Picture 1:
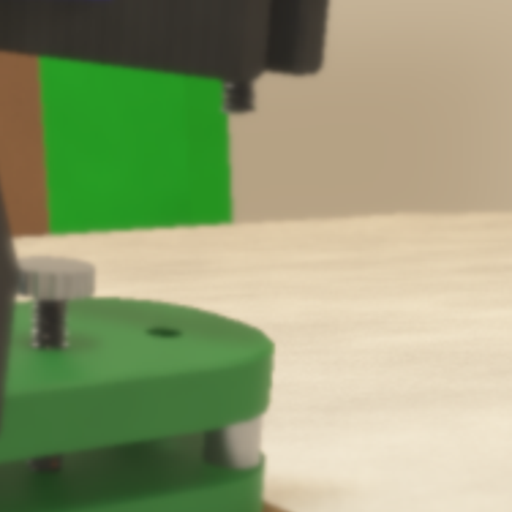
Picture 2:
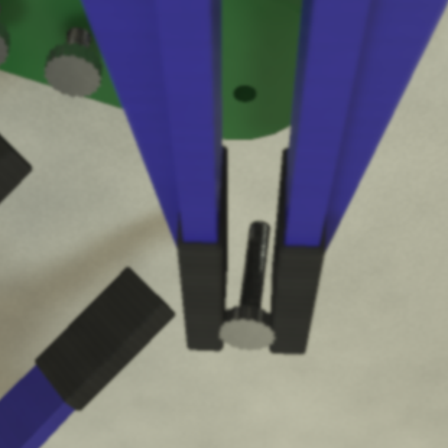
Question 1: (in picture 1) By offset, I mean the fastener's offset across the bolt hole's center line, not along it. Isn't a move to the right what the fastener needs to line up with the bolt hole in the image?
No
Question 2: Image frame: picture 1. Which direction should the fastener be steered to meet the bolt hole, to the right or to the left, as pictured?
It should be steered to the left.
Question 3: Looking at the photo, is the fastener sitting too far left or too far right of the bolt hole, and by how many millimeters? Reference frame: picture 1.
Too far right, 5 mm
